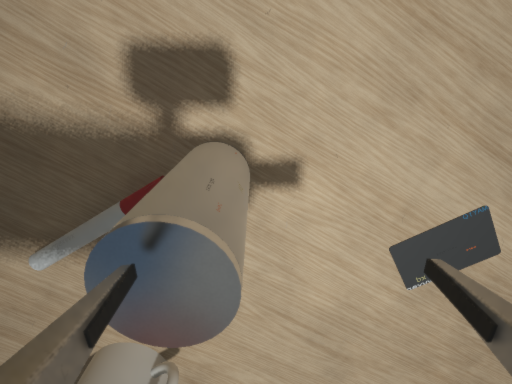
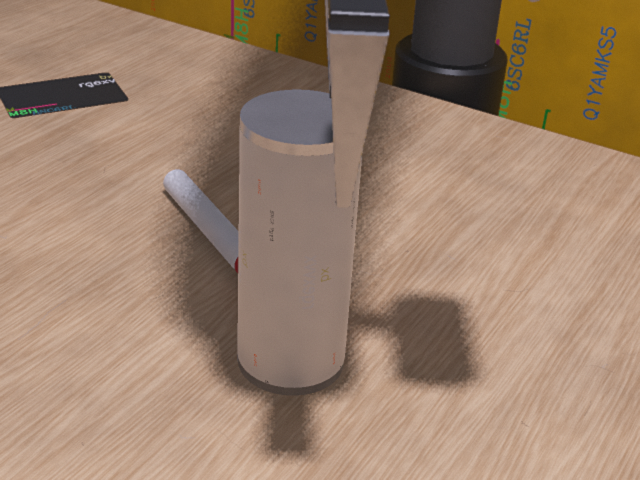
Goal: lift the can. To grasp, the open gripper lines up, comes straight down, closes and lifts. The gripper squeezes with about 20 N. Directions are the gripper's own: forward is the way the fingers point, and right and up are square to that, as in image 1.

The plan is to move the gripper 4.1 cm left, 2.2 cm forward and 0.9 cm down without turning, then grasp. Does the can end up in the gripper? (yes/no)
yes

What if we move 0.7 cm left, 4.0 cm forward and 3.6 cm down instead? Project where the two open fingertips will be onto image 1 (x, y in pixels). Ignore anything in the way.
(169, 281) and (348, 278)

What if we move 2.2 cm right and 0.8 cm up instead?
(208, 247) and (508, 241)
